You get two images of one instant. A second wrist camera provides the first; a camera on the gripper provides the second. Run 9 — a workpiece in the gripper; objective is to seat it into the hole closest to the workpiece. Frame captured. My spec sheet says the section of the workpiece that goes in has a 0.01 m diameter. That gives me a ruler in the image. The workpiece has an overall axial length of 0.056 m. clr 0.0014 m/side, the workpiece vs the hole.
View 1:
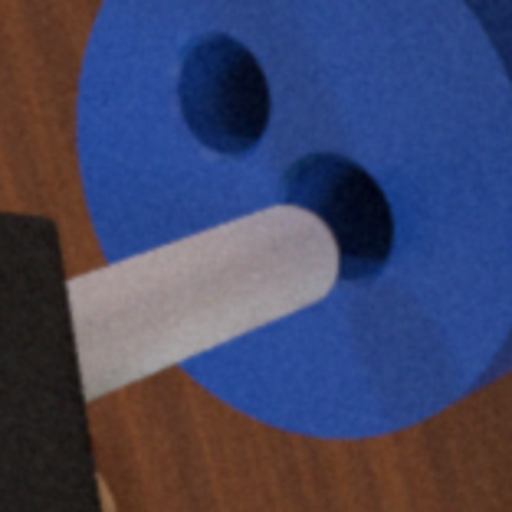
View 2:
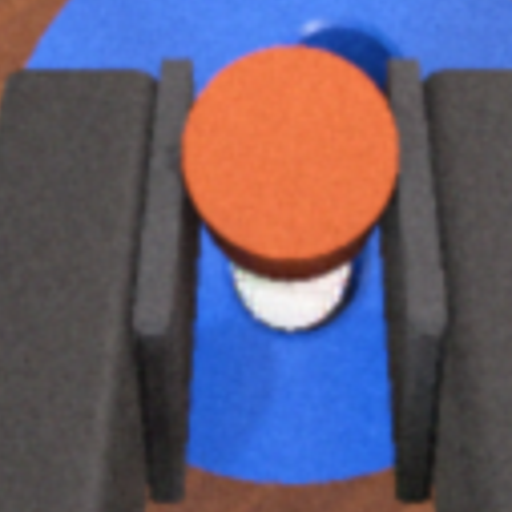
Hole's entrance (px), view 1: (331, 221)
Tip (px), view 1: (299, 252)
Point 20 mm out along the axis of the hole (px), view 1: (194, 274)
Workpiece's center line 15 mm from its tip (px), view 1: (191, 294)
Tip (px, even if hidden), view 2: (290, 273)
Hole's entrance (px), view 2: (296, 264)
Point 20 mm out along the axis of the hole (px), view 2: (297, 234)
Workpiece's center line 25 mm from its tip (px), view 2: (290, 233)
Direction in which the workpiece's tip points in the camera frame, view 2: [0.00, 0.31, 0.95]
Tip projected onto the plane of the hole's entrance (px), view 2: (290, 281)
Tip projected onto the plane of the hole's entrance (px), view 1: (342, 234)
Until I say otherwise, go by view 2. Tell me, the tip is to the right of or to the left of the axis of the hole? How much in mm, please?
0.6 mm left
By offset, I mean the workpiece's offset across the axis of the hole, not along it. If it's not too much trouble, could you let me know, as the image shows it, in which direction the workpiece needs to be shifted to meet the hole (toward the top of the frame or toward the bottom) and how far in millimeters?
Toward the top of the frame, 1.6 mm
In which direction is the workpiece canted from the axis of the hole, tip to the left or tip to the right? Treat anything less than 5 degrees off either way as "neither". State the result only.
neither
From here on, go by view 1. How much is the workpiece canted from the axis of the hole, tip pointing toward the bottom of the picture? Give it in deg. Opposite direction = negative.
0
